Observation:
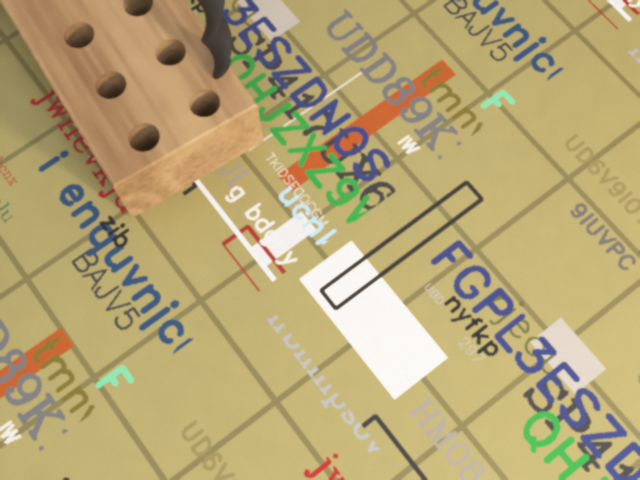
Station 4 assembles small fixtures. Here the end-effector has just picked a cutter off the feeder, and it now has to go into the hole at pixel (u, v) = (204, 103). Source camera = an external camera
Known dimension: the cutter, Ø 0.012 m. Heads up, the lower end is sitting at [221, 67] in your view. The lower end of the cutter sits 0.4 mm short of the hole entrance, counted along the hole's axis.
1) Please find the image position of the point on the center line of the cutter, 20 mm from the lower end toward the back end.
[216, 40]
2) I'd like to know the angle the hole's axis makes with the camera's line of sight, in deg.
29
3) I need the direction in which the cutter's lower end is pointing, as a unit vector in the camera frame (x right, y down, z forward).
[-0.01, 0.35, 0.94]
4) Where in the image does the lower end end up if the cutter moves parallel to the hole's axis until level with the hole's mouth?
[221, 68]
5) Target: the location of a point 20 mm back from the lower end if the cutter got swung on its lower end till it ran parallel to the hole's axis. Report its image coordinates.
[215, 41]
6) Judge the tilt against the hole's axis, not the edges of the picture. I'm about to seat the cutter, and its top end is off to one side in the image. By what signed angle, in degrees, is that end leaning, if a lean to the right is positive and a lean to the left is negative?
2°
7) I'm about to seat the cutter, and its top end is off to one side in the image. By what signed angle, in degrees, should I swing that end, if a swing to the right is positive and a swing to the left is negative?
-2°
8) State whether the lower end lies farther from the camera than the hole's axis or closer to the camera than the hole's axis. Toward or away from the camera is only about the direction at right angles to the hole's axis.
Farther
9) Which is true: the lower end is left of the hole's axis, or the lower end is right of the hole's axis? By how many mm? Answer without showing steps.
10.4 mm right
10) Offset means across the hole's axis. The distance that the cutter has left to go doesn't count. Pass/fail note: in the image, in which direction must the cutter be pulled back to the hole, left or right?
Left
